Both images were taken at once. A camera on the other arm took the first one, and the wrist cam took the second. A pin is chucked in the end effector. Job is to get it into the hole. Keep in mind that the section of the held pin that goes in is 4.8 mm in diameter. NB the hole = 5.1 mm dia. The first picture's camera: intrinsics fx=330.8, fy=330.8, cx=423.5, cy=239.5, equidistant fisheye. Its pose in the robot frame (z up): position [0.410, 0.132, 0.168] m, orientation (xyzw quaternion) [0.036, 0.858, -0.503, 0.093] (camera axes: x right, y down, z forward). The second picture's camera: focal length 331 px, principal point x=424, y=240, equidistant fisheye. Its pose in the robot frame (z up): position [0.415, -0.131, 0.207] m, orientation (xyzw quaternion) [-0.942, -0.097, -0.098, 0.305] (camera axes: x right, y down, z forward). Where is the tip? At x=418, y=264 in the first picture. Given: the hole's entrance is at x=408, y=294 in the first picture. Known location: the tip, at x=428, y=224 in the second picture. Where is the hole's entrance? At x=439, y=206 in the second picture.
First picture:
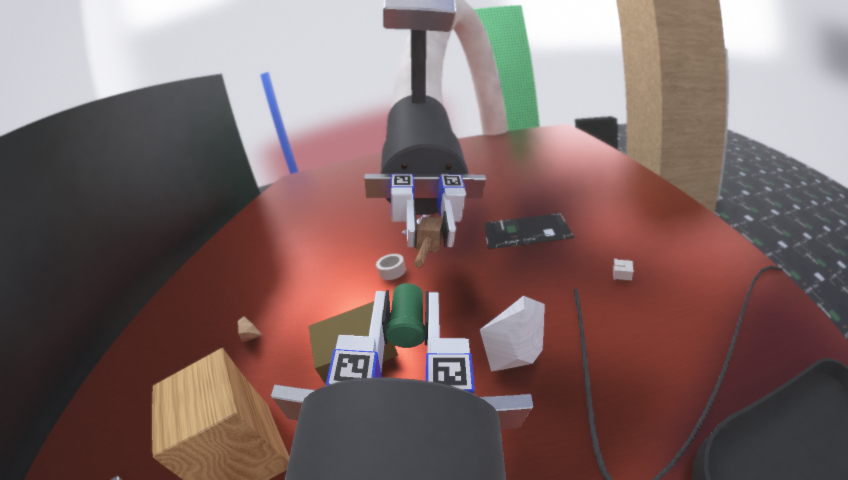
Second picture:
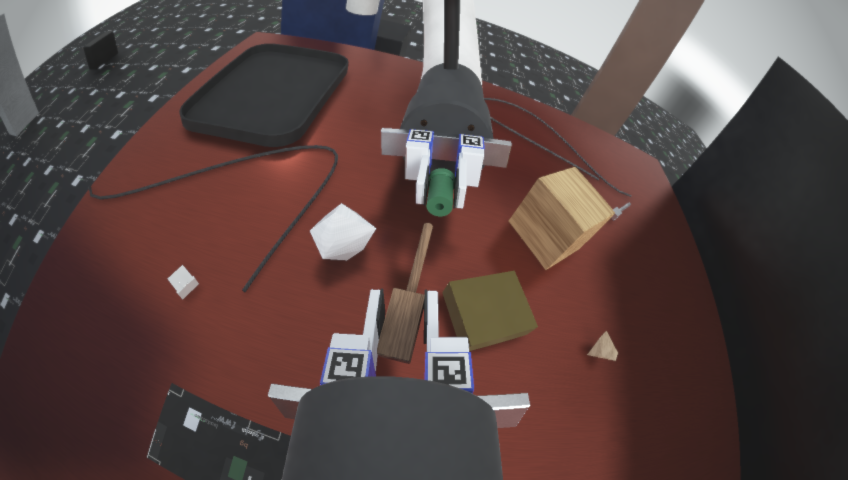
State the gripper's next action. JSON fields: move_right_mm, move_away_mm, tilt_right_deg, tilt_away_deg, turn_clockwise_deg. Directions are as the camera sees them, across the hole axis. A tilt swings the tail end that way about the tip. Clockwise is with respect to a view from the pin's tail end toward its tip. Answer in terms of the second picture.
{"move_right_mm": 5.0, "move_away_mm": 3.5, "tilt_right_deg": 7, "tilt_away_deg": -18, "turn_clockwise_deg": 0}
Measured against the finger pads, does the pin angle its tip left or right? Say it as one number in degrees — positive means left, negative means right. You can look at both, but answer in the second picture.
-12
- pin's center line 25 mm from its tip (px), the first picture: x=424, y=248
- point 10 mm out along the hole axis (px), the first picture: x=408, y=280
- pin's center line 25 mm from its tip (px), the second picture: x=417, y=266
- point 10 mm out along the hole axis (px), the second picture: x=438, y=218
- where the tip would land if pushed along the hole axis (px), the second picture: x=431, y=201
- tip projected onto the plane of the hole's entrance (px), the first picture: x=418, y=289
